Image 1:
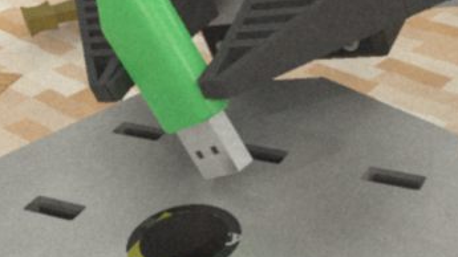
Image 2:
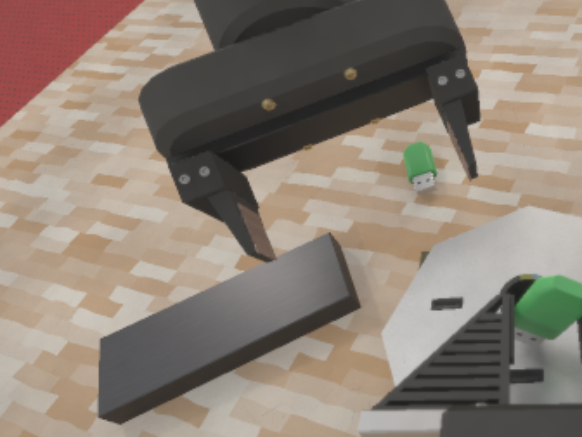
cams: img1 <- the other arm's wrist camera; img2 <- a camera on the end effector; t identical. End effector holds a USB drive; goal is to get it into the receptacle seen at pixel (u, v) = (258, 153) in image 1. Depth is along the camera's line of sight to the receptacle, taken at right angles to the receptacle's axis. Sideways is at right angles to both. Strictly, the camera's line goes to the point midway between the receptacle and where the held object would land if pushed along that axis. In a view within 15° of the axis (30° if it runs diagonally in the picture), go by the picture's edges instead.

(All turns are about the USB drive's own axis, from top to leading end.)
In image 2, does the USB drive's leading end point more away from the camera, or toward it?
away
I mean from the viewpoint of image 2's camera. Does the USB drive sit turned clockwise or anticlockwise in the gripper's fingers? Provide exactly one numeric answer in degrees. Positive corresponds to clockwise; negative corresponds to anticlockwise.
14
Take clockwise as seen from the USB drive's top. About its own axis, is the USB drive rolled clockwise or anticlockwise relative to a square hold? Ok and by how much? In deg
14 degrees clockwise
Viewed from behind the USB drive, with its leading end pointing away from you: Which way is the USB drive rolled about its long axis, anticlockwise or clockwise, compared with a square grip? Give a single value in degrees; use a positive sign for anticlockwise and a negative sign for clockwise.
-14
